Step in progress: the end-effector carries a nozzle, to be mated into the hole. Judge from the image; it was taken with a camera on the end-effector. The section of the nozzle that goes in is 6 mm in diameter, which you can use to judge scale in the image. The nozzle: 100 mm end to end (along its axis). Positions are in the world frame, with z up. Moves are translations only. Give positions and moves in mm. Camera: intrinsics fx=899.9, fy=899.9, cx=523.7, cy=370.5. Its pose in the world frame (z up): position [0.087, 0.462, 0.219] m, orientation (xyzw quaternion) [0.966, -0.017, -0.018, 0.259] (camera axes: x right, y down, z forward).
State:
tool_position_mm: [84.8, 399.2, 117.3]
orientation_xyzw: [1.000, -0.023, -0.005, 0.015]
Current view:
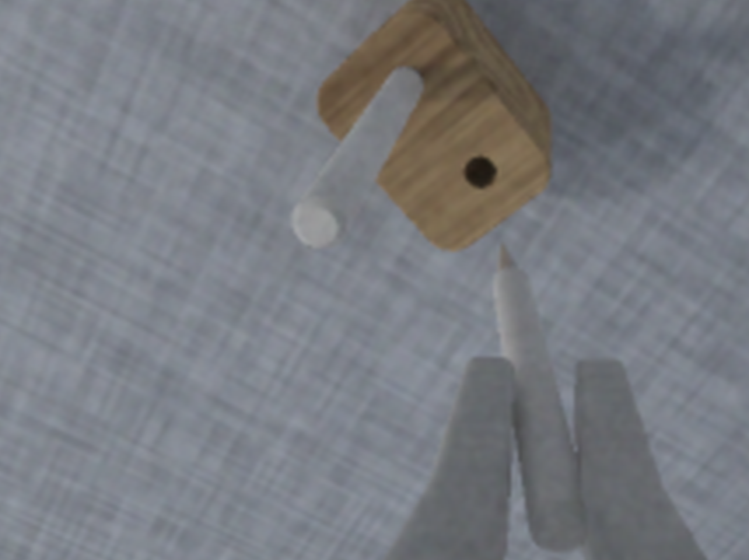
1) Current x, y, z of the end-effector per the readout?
[84.8, 399.2, 117.3]
